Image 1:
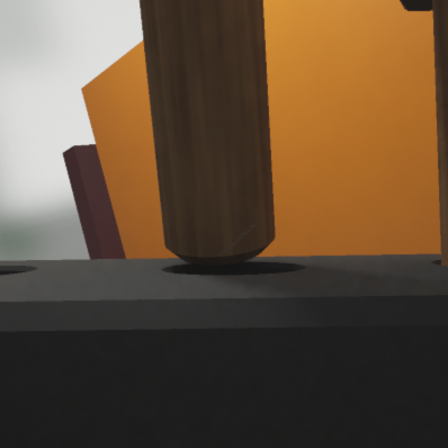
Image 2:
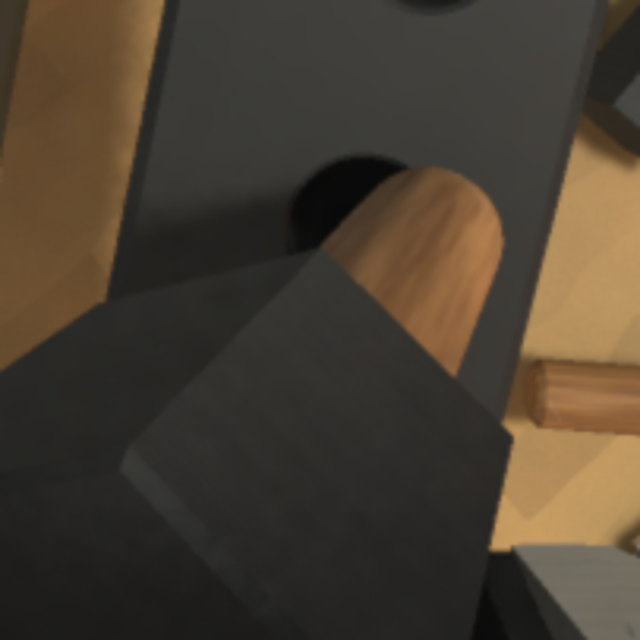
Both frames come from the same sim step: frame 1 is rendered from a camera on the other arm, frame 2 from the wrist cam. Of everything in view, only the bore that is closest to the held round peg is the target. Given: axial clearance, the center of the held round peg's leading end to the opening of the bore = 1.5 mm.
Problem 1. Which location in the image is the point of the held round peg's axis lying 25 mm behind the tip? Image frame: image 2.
(388, 301)
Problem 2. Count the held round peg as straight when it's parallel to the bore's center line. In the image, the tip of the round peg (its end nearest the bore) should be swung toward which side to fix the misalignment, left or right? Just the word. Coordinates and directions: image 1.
left
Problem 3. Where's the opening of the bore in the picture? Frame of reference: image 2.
(363, 230)
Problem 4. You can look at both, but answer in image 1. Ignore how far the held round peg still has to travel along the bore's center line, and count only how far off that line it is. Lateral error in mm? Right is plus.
-1 mm
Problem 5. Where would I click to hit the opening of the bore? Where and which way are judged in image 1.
(233, 267)
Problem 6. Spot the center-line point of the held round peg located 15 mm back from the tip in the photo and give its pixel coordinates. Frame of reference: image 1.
(210, 117)
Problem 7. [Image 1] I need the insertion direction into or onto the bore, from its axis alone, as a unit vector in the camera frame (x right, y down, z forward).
[0.02, 1.00, -0.04]
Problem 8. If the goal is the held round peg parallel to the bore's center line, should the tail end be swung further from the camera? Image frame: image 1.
yes
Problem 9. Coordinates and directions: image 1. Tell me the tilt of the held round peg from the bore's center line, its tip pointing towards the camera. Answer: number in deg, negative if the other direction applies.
-15
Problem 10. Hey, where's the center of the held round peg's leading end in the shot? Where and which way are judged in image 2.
(432, 233)
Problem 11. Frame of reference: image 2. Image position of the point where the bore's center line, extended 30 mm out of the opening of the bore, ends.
(397, 363)
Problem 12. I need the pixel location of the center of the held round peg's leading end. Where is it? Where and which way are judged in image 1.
(221, 250)
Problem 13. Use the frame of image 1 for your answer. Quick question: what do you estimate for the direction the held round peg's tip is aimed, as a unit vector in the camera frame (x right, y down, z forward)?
[0.07, 0.97, 0.23]
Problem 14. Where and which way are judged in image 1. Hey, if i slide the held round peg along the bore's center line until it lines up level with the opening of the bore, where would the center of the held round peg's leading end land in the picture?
(221, 263)
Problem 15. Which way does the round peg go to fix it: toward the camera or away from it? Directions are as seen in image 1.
Toward the camera, 6 mm.
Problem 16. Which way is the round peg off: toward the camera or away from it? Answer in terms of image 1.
Away from the camera, 6 mm.
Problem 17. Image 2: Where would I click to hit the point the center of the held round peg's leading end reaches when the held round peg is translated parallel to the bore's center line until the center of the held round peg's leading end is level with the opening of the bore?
(430, 228)
